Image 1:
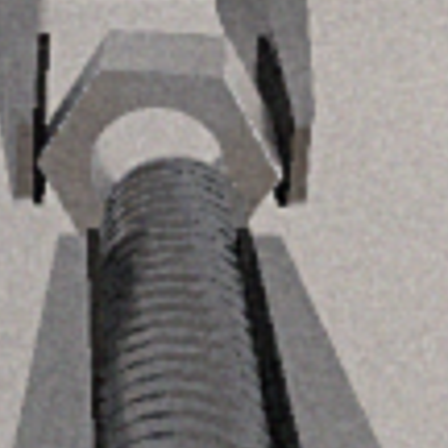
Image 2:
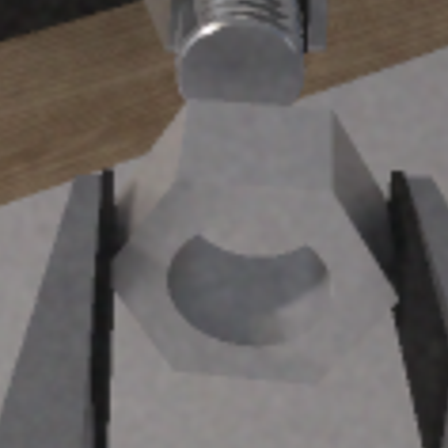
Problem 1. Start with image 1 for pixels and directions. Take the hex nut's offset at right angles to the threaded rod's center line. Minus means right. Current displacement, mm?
2.4 mm
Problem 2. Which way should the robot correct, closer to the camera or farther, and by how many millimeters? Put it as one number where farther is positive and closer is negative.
-4.3 mm
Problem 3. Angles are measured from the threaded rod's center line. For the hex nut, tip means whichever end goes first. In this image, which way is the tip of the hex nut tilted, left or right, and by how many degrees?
Left, 3 degrees
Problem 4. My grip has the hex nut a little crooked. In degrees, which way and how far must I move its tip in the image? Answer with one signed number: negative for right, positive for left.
-3°
